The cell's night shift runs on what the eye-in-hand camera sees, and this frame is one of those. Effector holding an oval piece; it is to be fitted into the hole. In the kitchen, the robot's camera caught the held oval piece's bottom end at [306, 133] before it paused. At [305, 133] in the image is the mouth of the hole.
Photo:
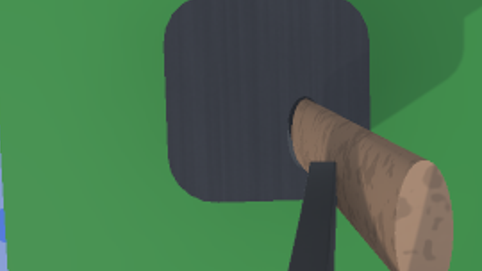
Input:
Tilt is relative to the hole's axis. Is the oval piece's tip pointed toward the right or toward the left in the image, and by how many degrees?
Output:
Toward the left, 6°
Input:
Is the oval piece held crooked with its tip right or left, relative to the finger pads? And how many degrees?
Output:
left, 12°
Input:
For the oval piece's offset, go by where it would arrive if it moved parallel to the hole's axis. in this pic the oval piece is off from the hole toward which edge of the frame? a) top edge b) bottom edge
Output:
a
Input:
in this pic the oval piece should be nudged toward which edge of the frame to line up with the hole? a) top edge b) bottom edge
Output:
b
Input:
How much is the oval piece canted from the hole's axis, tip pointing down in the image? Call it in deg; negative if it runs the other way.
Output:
3
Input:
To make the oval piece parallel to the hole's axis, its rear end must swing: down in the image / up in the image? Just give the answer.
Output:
down
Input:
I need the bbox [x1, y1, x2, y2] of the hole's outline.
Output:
[287, 97, 323, 168]
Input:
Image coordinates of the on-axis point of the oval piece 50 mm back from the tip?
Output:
[351, 171]
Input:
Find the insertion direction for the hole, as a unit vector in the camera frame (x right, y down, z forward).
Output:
[-0.09, -0.11, 0.99]
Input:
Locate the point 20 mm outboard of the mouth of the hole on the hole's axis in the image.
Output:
[307, 149]
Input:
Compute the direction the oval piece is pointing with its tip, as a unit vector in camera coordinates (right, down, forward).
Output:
[-0.20, -0.06, 0.98]
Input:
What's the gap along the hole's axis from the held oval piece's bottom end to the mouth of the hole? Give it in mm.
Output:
Unclear from nearly end-on: probably 0 to 18 mm. A look from the side would settle it.
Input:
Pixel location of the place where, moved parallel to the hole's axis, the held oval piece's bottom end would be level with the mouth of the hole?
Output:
[305, 126]
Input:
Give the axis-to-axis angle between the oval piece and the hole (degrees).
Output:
7°
